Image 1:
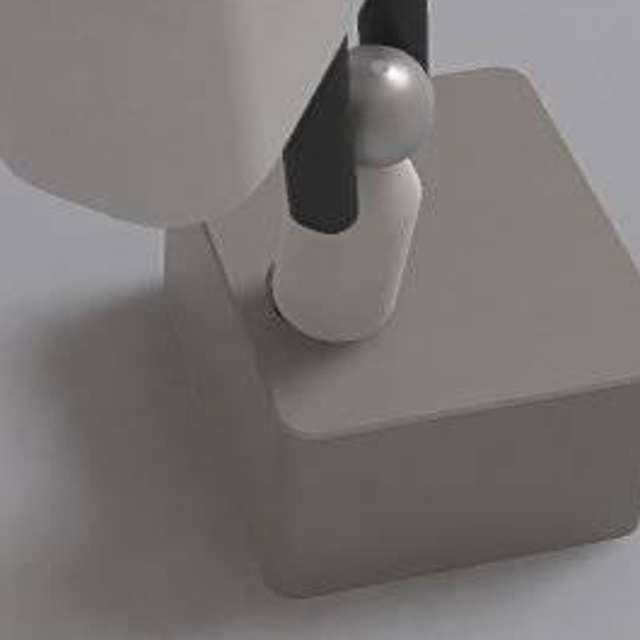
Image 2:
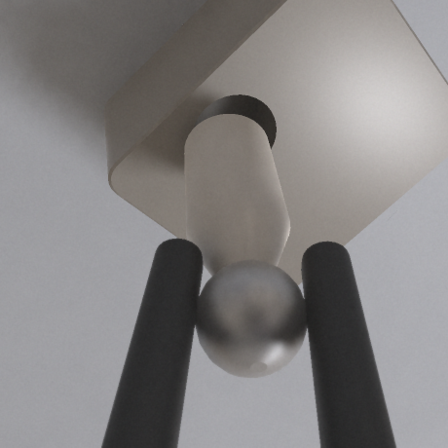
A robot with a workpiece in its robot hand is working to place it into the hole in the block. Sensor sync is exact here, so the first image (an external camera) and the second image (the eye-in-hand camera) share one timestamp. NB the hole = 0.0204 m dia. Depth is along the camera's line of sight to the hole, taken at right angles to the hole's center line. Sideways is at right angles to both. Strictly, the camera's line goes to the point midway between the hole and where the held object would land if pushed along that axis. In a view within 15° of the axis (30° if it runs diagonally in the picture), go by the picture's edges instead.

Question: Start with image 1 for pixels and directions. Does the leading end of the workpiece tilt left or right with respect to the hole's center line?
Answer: left

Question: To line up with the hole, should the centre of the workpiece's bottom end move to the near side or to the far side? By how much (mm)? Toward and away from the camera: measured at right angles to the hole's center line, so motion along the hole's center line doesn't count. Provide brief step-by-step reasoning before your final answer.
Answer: Image 1: leading end at (333, 290), hole at (328, 288)
Image 2: leading end at (226, 149), hole at (235, 135)
Let g be the gap along the axis, d the offset away from image 1's camera, and s the offset to the right in image 1
s ≈ 0.9 mm
In image 1 it looks -0.3 mm out along the axis: 0.7 g + 0.71 d = -0.3
In image 2 it looks -3.2 mm across the axis (right is positive): 0.99 d - 0.11 s = -3.2
Solving: g = 2.7 mm, d = -3.1 mm
=> 3.1 mm to the far side

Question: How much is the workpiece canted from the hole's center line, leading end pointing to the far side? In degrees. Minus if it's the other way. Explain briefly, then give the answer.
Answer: Leading end at (333, 290)
50 mm back along its center line: (375, 92)
If it were straight, that would be at (359, 44)
The difference has a component of 40.7 px to the near side
At about 4.55 px/mm, that's 40.7 / 4.55 = 8.9 mm
Its tail end leans asin(8.9 / 50) = 10° that way, so its leading end points to the far side
=> 10
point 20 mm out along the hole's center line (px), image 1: (337, 197)
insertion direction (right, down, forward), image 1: [-0.01, 0.73, 0.69]
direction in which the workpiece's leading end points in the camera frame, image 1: [-0.04, 0.59, 0.81]
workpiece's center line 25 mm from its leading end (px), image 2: (237, 222)
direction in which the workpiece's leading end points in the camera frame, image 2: [-0.11, -0.57, 0.82]
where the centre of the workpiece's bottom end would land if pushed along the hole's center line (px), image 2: (224, 144)
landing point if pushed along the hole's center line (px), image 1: (332, 303)
